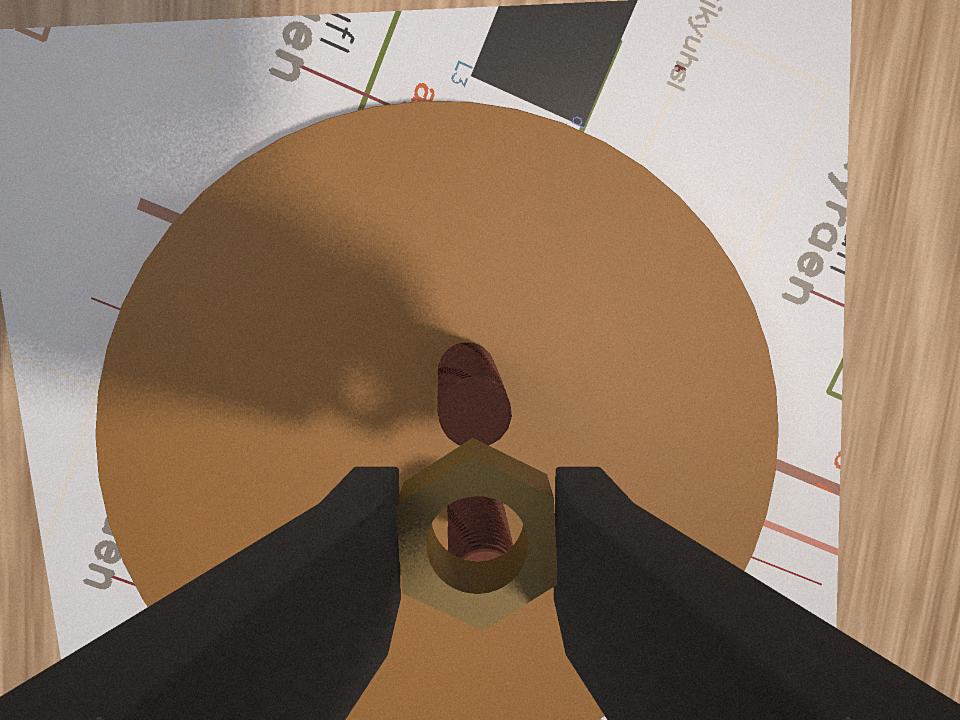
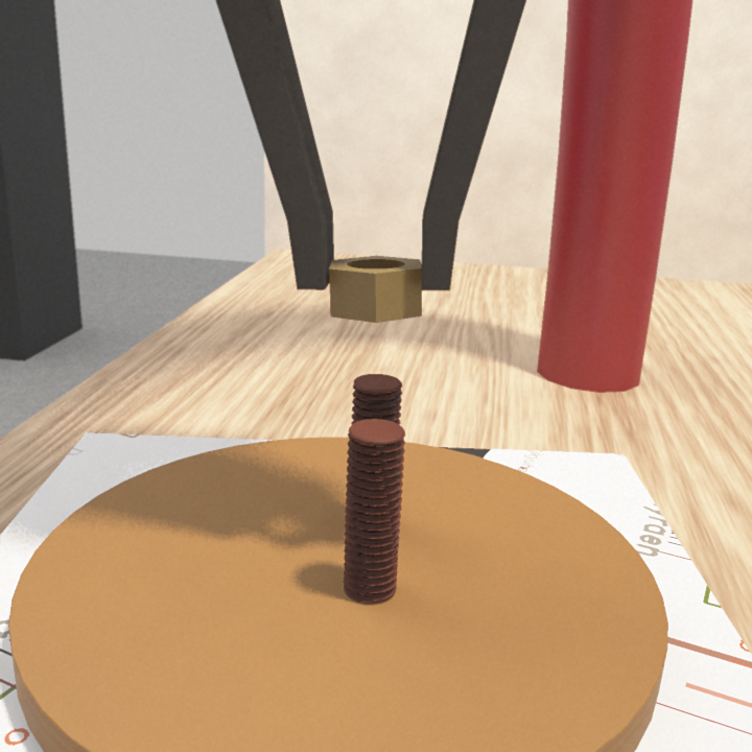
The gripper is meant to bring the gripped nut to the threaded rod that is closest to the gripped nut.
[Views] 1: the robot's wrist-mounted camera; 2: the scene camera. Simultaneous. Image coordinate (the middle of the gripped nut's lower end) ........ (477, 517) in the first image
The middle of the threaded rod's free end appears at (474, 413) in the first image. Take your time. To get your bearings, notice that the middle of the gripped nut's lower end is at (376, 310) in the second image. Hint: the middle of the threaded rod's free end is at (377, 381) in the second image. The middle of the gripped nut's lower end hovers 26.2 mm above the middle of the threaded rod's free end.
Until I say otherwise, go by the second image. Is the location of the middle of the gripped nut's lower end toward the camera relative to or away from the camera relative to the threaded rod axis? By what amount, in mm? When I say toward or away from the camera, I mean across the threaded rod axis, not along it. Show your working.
The second image: leading end at (376, 310), threaded rod at (377, 381)
The first image: leading end at (477, 517), threaded rod at (474, 413)
Let g be the gap along the axis, d the offset away from the second image's camera, and s the offset to the right in the second image
s ≈ -1.4 mm
In the second image it looks 20.3 mm out along the axis: 0.94 g + 0.34 d = 20.3
In the first image it looks 18.4 mm out along the axis: 0.24 g - 0.96 d + 0.13 s = 18.4
Solving: g = 26.2 mm, d = -12.8 mm
Answer: 12.8 mm toward

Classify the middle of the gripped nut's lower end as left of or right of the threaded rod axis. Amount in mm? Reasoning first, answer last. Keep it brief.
Leading end at (376, 310), threaded rod at (377, 381)
Gap along the axis ≈ 26.2 mm
Pushed straight on, it lands at (372, 395)
Its miss has a component of 4.5 px left
Scale that way ≈ 3.26 px/mm
Offset = 4.5 / 3.26 = 1.4 mm
Answer: 1.4 mm left

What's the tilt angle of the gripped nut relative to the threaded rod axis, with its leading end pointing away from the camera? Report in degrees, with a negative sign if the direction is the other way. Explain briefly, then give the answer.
If it were straight, the gripped nut would be seen about 75° from end-on
It's seen about 77° from end-on
Its back end leans 77 - 75 = 2° away from the camera, so its leading end points toward the camera
Answer: -2
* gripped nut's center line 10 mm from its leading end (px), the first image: (477, 537)
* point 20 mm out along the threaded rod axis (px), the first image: (479, 439)
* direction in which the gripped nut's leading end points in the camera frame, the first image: [0.00, -0.14, 0.99]
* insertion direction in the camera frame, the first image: [-0.05, -0.17, 0.98]
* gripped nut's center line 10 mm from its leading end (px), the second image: (376, 276)
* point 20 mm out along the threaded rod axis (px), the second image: (380, 319)
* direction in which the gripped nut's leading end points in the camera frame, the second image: [0.00, 0.95, 0.32]
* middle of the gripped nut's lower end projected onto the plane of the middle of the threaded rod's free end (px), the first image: (471, 472)
